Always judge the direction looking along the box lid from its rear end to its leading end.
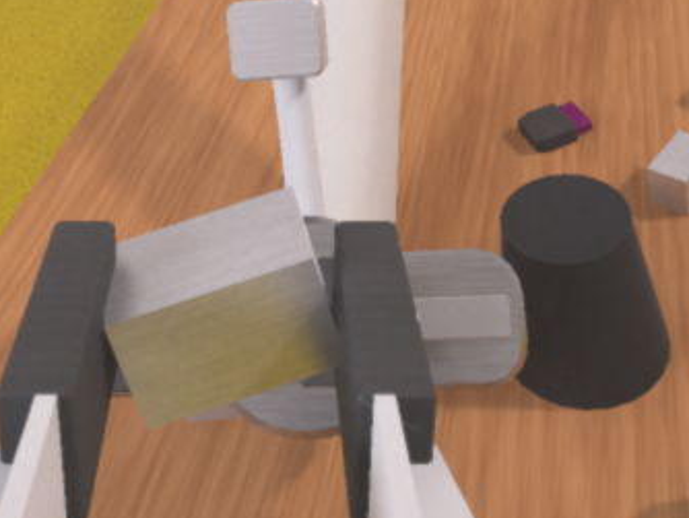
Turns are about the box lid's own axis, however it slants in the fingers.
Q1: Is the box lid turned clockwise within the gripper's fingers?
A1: No
